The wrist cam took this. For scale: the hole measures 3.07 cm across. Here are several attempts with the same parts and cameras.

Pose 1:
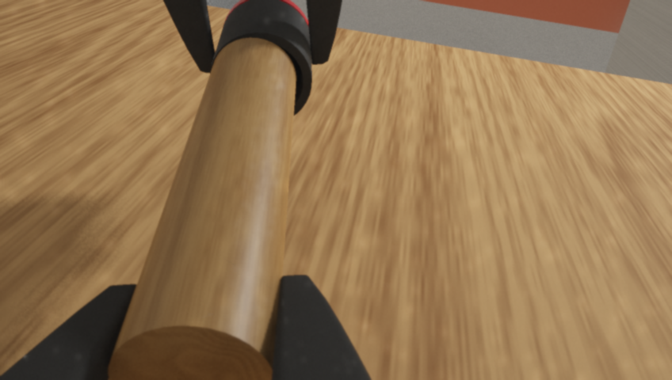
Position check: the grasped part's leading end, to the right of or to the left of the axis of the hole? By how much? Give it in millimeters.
left, 2.7 mm
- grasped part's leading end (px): (254, 77)
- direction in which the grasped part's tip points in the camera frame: [-0.02, -0.57, 0.82]

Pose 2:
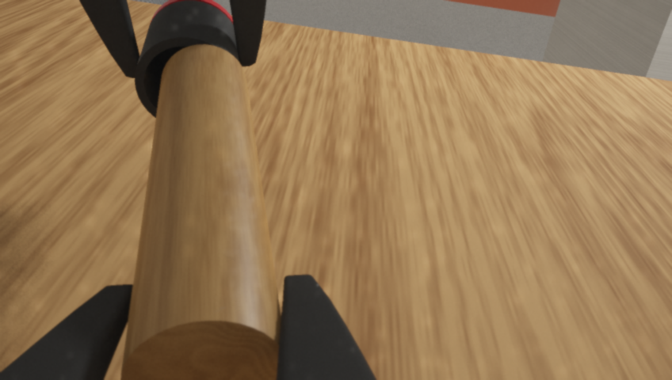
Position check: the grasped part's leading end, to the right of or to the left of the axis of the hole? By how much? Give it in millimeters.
right, 5.9 mm
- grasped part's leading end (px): (204, 84)
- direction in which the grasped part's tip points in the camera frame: [-0.18, -0.55, 0.82]

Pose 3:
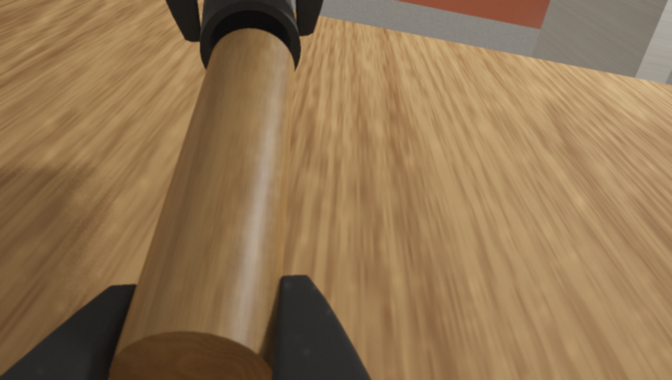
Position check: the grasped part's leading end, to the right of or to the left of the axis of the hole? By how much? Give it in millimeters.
0.0 mm
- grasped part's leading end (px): (252, 68)
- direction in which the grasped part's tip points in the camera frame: [-0.03, -0.60, 0.80]

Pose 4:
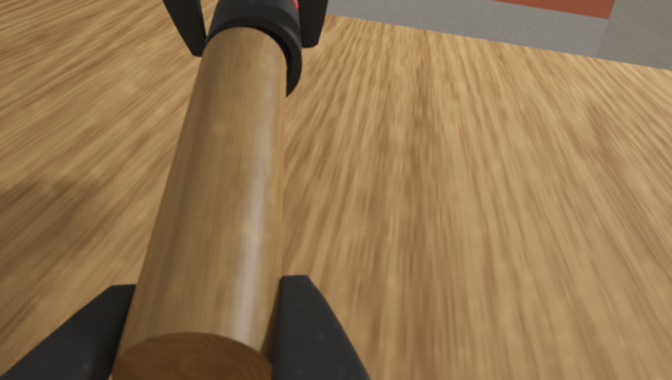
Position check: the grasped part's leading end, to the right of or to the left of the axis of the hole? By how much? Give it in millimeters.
left, 2.8 mm
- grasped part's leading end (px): (244, 67)
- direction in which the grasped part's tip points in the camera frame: [-0.05, -0.60, 0.80]

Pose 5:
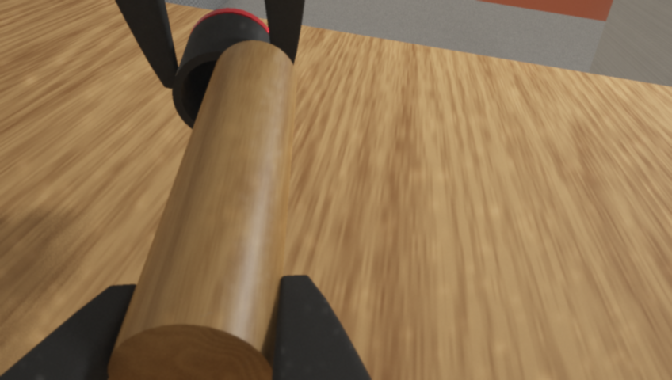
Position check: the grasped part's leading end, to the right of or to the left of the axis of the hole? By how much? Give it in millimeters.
right, 10.6 mm
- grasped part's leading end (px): (255, 80)
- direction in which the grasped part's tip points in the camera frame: [-0.02, -0.57, 0.82]
